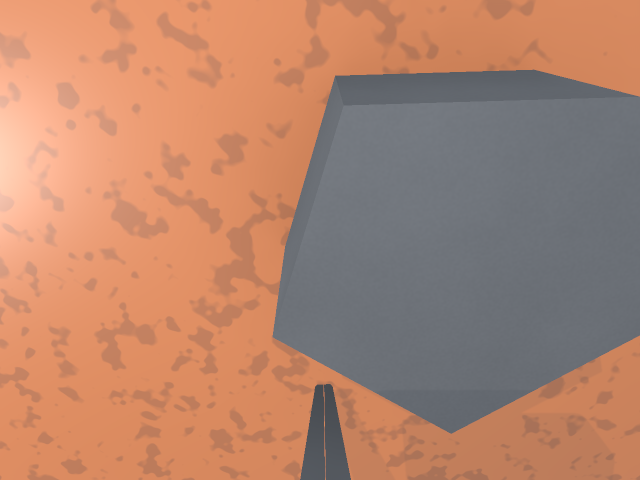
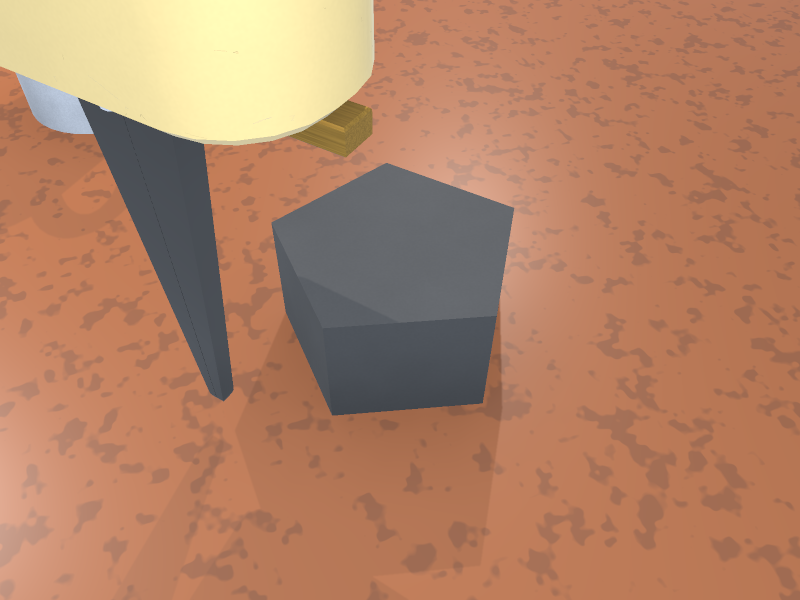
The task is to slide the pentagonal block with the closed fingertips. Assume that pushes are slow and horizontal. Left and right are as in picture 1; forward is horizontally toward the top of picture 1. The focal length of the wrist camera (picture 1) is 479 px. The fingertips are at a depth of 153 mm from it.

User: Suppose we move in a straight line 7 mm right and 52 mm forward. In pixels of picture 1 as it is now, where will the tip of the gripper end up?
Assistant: (349, 242)

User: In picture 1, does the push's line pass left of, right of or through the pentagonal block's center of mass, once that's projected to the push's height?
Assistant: Left of it

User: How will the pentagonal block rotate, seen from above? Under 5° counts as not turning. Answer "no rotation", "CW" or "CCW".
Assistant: CW

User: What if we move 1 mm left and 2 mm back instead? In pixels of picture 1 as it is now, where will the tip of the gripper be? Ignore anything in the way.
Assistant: (321, 392)

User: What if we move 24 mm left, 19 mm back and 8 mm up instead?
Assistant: (250, 451)
